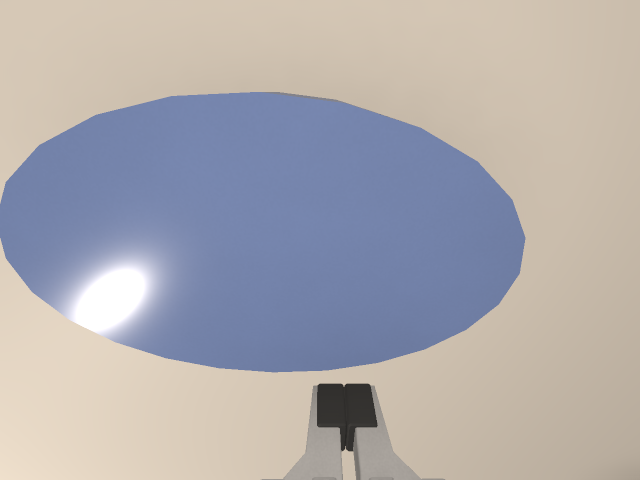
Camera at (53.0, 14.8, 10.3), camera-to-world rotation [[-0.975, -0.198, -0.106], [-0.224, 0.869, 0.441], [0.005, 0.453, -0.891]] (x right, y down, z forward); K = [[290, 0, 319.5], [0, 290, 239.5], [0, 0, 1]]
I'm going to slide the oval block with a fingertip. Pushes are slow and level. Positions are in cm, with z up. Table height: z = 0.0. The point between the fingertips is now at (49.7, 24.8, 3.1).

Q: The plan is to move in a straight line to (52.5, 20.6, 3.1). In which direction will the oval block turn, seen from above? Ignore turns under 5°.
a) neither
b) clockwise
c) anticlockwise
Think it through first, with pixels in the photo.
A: The push goes from (343, 396) to (289, 299).
In the photo, it goes mostly up.
The center of mass is at (276, 237). Projected to the push's height, it's at (270, 257).
The push's line passes through the center of mass.
Pushing up, through the center of mass, slides it with almost no turn.
Answer: a

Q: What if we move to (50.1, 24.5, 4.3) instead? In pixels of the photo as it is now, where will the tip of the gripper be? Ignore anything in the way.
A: (336, 424)

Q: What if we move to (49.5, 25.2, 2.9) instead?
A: (344, 399)
